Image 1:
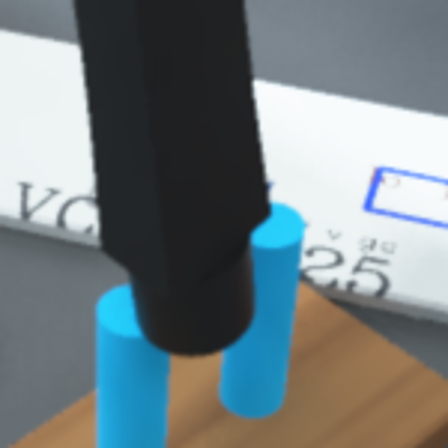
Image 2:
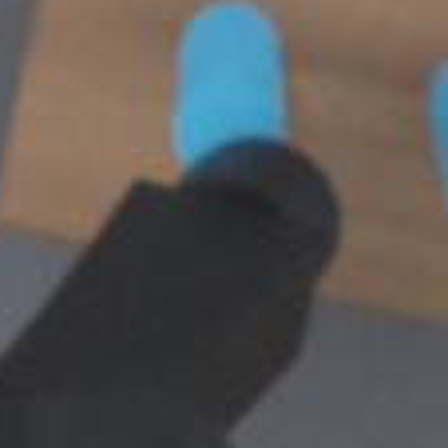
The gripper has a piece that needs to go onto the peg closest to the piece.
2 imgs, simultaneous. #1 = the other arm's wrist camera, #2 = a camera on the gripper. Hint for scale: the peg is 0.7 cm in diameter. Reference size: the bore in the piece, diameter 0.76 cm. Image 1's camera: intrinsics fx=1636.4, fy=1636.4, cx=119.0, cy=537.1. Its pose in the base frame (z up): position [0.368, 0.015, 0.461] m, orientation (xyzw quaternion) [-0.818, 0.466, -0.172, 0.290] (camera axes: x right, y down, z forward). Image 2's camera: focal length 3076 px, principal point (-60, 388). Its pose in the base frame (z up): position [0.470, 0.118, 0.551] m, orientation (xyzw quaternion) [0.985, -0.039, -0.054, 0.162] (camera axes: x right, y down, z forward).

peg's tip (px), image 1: (134, 310)
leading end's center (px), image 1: (195, 309)
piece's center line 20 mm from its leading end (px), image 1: (178, 161)
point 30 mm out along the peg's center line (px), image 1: (141, 25)
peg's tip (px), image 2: (228, 131)
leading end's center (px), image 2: (258, 218)
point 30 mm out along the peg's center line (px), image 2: (226, 265)
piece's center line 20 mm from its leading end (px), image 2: (181, 312)
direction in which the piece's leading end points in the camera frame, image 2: [0.32, -0.32, 0.89]
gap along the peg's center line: 1.5 mm
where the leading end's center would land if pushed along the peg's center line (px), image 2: (258, 212)
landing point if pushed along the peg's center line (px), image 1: (194, 321)
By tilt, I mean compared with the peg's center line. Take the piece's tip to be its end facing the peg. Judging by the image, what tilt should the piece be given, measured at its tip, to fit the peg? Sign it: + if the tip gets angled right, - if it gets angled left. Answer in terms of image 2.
-13°
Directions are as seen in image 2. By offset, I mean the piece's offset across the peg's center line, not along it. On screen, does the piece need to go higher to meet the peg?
Yes
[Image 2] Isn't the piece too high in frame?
No
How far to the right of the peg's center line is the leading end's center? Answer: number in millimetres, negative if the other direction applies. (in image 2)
2.1
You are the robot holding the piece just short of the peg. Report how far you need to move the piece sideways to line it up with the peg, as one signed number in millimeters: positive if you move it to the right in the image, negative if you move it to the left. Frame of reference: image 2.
-2.1 mm
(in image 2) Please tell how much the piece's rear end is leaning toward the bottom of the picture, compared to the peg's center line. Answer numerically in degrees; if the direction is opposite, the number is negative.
1
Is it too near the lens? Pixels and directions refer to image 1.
Yes
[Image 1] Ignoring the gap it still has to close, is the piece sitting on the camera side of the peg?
Yes
